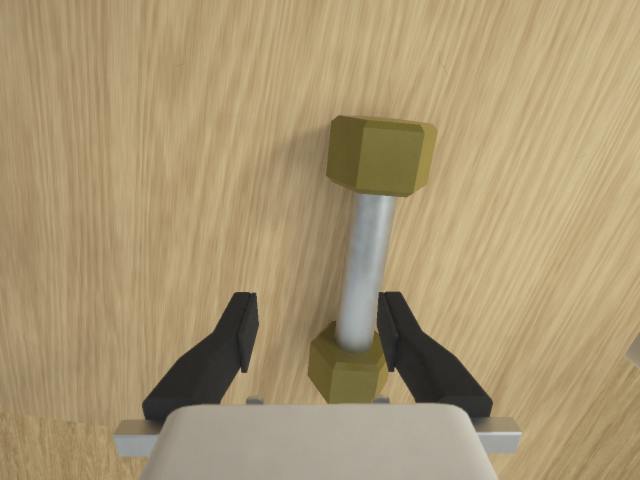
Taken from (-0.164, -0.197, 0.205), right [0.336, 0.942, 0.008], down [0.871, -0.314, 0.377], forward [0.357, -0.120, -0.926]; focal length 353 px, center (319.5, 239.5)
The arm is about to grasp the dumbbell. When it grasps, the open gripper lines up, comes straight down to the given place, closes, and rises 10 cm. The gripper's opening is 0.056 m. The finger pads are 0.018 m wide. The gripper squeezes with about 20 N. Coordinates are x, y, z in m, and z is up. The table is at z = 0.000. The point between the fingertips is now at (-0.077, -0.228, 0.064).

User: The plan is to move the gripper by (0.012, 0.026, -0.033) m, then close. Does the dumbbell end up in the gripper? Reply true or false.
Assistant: false
